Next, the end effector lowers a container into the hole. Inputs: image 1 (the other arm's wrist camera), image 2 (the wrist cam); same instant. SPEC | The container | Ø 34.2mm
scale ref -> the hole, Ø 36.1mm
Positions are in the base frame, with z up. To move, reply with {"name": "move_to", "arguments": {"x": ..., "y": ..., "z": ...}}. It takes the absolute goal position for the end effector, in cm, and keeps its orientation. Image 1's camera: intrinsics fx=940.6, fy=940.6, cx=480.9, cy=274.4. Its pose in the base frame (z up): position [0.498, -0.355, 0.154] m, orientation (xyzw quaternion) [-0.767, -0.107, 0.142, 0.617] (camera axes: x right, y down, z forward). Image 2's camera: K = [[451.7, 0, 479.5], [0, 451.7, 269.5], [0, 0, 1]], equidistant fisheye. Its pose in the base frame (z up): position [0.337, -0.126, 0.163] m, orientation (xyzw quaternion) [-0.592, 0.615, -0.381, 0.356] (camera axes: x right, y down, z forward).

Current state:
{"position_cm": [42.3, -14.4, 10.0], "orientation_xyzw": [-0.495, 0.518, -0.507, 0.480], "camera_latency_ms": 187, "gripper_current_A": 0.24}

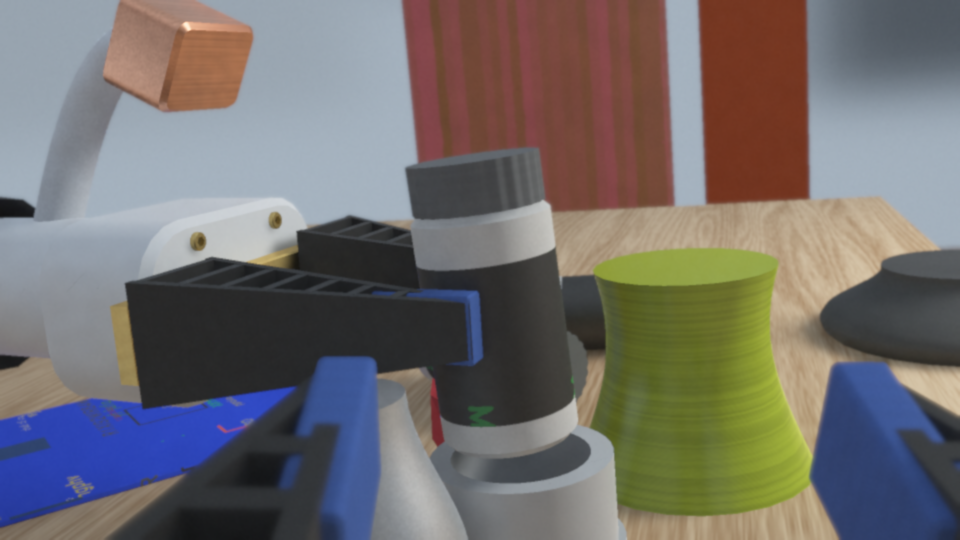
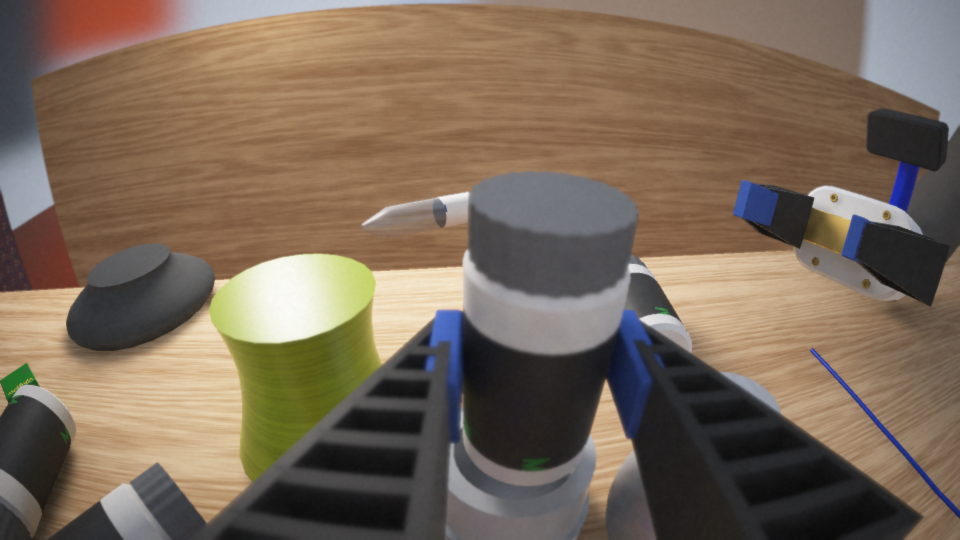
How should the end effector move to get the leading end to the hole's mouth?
{"name": "move_to", "arguments": {"x": 42.4, "y": -14.2, "z": 9.4}}
